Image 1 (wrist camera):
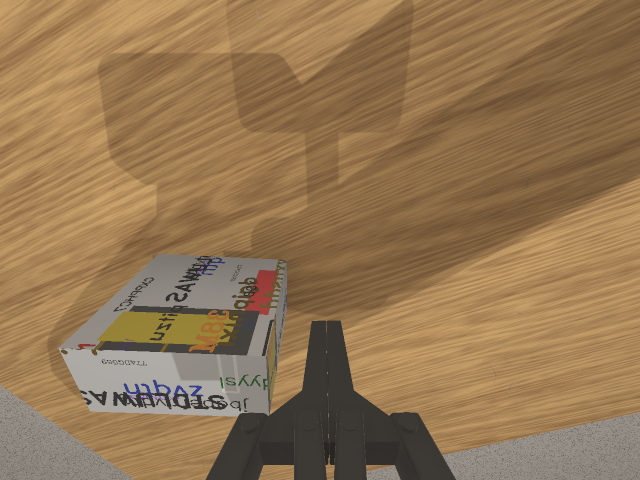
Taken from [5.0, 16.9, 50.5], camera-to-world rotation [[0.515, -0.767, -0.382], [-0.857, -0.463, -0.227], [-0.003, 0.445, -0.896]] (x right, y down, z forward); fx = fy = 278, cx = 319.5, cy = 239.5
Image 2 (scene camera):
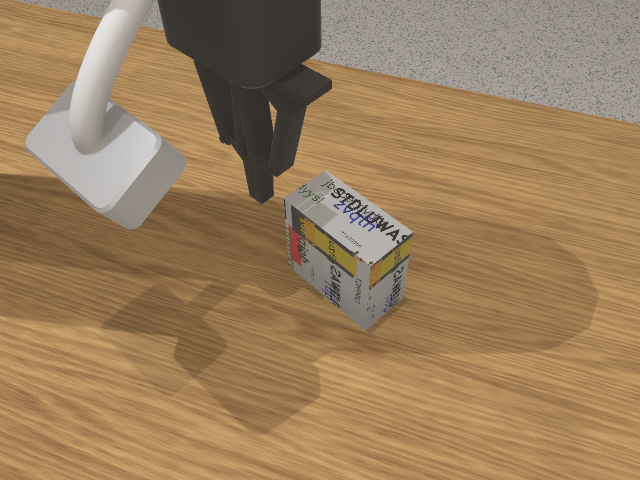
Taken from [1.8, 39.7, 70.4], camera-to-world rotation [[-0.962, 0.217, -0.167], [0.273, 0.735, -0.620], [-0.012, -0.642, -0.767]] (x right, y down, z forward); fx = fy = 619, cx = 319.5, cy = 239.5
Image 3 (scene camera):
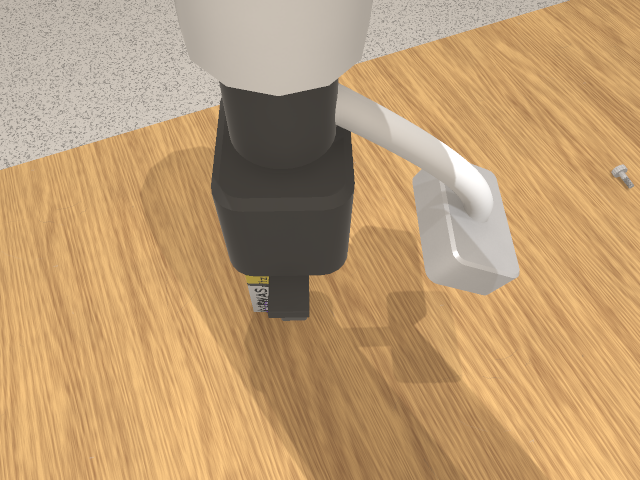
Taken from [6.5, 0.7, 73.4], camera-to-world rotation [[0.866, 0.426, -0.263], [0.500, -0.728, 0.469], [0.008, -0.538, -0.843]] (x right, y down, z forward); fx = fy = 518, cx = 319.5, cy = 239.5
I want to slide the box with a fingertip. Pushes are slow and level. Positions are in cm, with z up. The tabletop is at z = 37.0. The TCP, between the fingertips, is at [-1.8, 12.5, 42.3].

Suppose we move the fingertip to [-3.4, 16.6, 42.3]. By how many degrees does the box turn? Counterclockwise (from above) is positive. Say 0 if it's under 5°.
23

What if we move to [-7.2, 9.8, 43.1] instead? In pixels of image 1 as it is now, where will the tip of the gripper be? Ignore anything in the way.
[315, 439]

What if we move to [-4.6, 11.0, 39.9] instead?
[323, 342]

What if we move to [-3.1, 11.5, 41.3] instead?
[330, 340]

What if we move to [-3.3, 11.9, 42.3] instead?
[319, 358]
